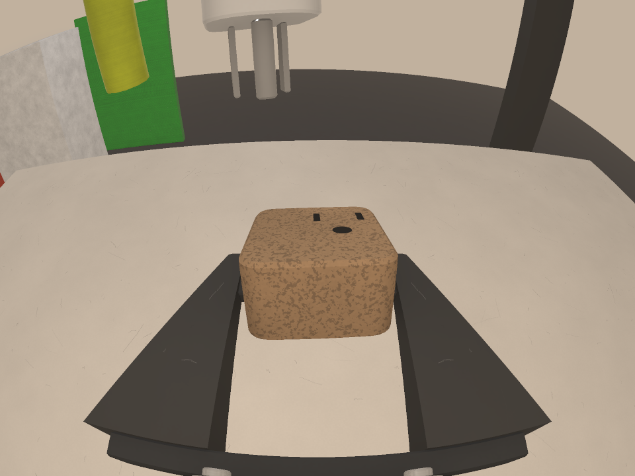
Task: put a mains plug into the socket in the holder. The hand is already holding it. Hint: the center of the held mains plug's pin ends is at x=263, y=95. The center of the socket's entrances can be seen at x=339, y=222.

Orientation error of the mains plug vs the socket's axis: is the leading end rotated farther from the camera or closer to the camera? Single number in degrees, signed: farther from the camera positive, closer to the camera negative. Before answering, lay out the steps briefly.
Leading end at x=263, y=95
20 mm back along its center line: x=258, y=16
If it were straight, that would be at x=262, y=18
The difference has a component of 3.7 px closer to the camera
At about 1.16 px/mm, that's 3.7 / 1.16 = 3.2 mm
Its tail end leans asin(3.2 / 20) = 9° that way, so its leading end points farther from the camera
=> 9
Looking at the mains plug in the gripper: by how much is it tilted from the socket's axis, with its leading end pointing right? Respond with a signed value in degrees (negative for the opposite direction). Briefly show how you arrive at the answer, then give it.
Leading end at x=263, y=95
20 mm back along its center line: x=258, y=16
If it were straight, that would be at x=262, y=18
The difference has a component of 2.5 px left
At about 4.18 px/mm, that's 2.5 / 4.18 = 0.6 mm
Its tail end leans asin(0.6 / 20) = 2° that way, so its leading end points right
=> 2
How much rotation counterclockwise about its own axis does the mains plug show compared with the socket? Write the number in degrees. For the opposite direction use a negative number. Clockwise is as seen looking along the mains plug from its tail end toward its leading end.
14
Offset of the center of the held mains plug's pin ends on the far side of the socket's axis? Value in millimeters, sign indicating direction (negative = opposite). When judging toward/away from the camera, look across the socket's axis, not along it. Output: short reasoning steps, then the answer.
Leading end at x=263, y=95, socket at x=339, y=222
Gap along the axis ≈ 35.1 mm
Pushed straight in, it lands at x=270, y=230
Its miss has a component of 5.6 px closer to the camera
Scale that way ≈ 1.26 px/mm
Offset = 5.6 / 1.26 = 4.4 mm
=> -4.4
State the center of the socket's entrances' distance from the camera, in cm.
9.4 cm
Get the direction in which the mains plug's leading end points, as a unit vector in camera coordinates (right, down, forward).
[0.04, 0.85, 0.52]
